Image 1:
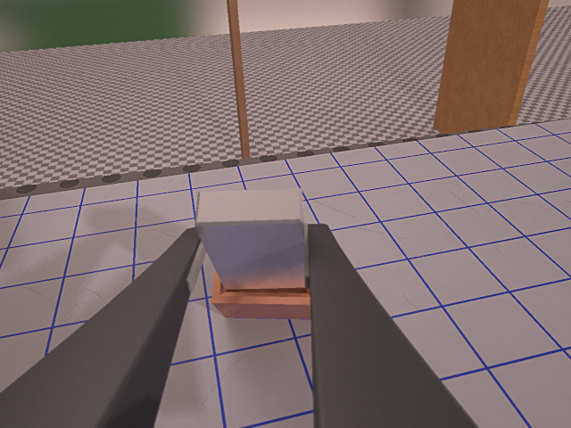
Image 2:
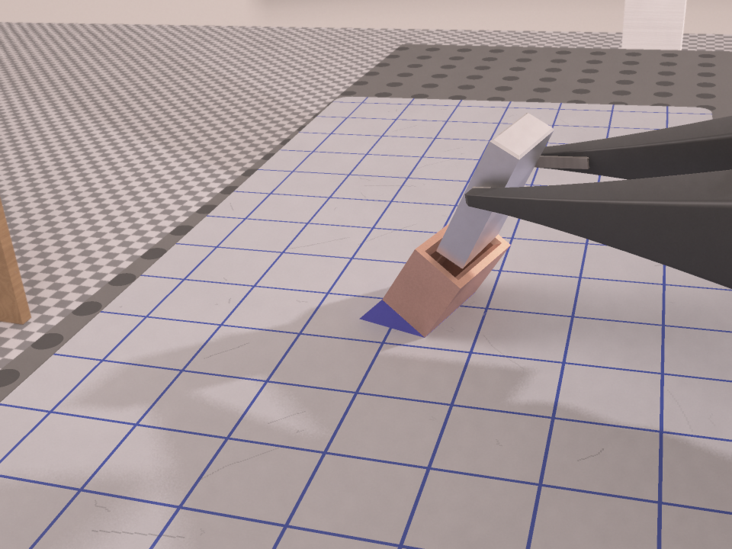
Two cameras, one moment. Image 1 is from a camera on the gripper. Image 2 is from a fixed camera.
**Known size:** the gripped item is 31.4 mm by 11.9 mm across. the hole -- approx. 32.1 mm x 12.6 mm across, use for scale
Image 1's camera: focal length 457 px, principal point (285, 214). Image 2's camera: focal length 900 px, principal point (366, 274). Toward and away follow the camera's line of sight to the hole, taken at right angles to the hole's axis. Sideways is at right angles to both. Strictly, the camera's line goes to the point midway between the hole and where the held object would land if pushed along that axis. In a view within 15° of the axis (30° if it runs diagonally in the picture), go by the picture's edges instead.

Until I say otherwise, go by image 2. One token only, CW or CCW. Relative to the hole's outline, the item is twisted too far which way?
CCW
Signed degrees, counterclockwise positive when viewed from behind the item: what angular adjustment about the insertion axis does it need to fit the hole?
-2
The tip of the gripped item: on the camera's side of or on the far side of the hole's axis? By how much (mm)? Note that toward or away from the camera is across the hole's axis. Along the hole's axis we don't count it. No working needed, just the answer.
0.0 mm
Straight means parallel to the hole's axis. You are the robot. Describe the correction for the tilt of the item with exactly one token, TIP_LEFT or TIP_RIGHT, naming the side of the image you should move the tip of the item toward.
TIP_LEFT
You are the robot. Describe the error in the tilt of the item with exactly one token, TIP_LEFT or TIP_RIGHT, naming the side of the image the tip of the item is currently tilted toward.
TIP_RIGHT
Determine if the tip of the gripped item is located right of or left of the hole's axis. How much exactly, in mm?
0.2 mm right
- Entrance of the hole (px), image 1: (266, 275)
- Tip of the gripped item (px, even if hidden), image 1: (266, 274)
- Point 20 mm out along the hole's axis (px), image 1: (261, 260)
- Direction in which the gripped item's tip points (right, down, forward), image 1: [0.06, 0.50, 0.86]
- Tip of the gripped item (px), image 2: (467, 244)
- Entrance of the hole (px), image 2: (464, 247)
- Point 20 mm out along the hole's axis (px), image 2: (489, 211)
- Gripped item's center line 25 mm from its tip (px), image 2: (492, 194)
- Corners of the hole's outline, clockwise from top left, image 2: (431, 252), (471, 221), (495, 241), (456, 274)
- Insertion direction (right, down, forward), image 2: [-0.39, 0.64, 0.66]
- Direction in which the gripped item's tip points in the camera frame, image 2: [-0.30, 0.71, 0.64]
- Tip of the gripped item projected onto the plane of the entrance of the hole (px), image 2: (464, 247)
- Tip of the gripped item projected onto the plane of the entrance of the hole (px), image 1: (266, 276)
